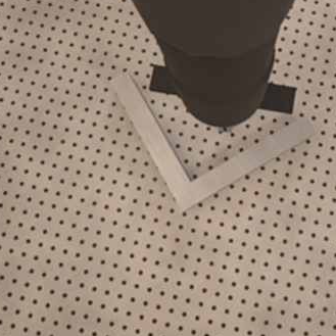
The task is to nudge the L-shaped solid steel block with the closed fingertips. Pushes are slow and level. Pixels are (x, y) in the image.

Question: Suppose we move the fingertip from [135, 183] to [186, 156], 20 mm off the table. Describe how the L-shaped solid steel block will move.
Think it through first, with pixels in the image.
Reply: In the image, it goes mostly right.
The center of mass is at [201, 149].
The push's line passes through the center of mass.
Pushing right, through the center of mass, slides it with almost no turn.
Answer: It slides along with almost no turn.
